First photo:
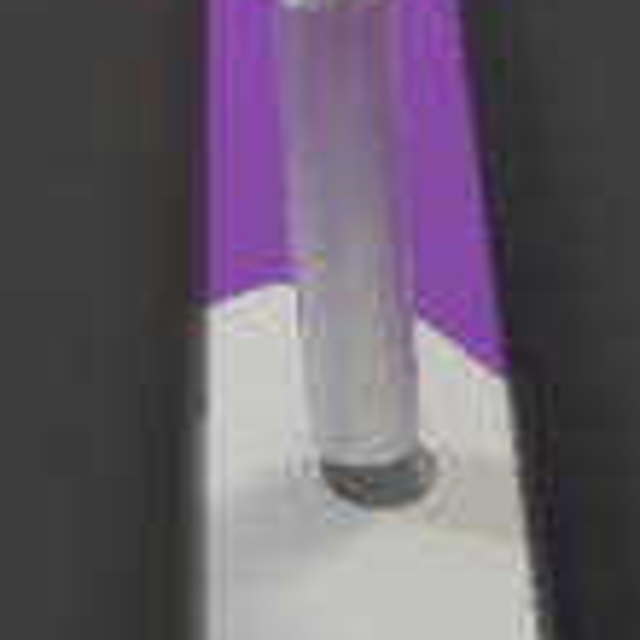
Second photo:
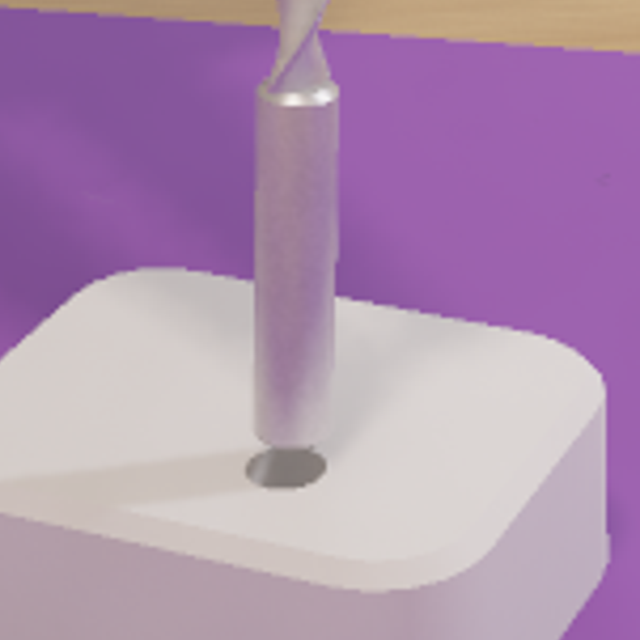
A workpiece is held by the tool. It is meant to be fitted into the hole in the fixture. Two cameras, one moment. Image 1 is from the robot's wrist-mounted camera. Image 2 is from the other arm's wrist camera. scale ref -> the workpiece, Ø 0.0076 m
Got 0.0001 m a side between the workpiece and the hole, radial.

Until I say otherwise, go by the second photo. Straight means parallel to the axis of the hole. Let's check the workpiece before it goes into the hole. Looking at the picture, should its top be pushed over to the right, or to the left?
Left
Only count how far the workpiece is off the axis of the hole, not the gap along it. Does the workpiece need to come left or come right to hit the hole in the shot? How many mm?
Left, 0.8 mm
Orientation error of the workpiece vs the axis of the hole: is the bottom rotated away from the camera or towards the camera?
Towards
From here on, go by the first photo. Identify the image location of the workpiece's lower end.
(364, 436)
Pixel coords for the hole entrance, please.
(379, 468)
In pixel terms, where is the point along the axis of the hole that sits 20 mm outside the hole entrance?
(381, 216)
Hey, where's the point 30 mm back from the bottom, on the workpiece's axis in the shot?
(337, 45)
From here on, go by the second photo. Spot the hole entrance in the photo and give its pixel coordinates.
(285, 468)
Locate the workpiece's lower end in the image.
(292, 435)
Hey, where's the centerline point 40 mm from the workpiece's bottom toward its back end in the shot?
(298, 37)
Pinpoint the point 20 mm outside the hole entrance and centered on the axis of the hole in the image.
(276, 275)
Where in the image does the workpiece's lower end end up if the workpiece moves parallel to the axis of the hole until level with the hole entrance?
(293, 463)
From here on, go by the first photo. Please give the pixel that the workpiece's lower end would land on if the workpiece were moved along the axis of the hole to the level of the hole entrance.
(364, 472)
